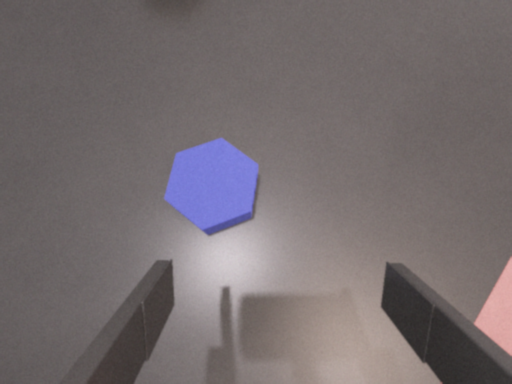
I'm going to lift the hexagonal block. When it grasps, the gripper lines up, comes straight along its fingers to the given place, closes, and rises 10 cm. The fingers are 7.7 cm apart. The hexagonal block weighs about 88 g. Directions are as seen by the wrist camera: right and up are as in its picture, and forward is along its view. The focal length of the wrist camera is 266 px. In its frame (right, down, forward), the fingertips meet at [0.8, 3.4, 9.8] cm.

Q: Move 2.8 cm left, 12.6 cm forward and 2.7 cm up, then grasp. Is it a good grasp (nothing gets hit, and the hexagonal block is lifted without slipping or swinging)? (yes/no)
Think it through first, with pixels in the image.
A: Open fingertips: [186, 198] and [278, 199]
Their height above the table: 0.9 cm
Way in: a finger hits the hexagonal block at [180, 211].
Answer: no
